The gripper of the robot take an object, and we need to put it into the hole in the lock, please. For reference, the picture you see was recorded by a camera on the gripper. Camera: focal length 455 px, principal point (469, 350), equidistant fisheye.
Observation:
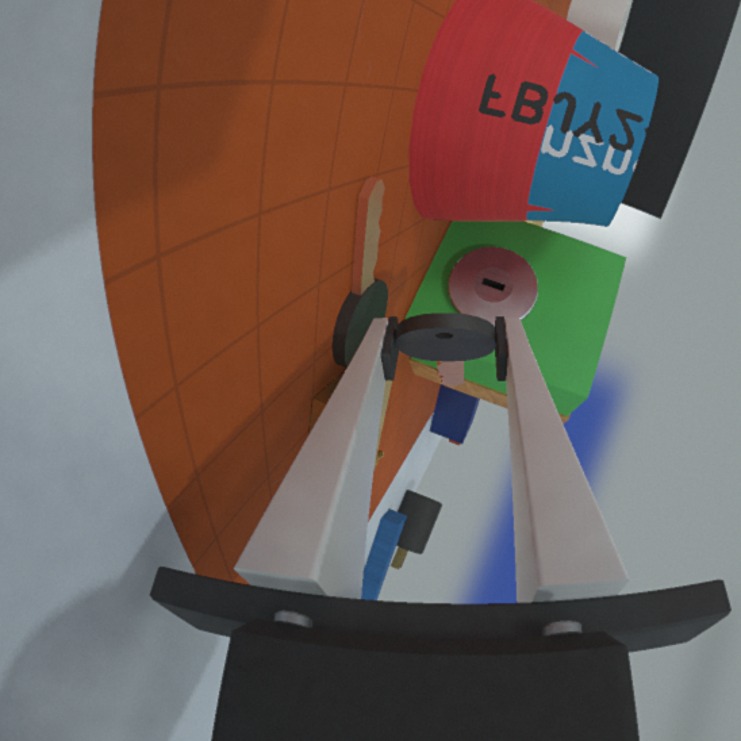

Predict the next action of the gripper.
Roll the object 21.0° clockwise, as seen from its rear end. Shift the object 13.0 mm to the right and 35.5 mm away from the viewer. Then push it straight in.

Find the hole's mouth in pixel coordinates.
(493, 284)

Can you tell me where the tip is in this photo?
(452, 381)

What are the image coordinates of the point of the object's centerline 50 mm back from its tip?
(443, 321)

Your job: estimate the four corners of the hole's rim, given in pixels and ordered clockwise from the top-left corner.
(483, 277), (505, 284), (503, 291), (481, 284)

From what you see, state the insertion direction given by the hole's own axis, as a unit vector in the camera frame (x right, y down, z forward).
[0.00, 0.33, 0.95]

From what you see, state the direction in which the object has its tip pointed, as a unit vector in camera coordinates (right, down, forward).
[0.00, 0.33, 0.95]

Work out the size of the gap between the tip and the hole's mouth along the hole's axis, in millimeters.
1.1 mm

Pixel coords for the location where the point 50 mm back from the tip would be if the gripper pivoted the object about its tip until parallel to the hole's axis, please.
(443, 321)

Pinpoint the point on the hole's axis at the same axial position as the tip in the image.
(493, 283)

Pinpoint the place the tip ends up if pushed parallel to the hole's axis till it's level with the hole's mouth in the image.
(452, 382)
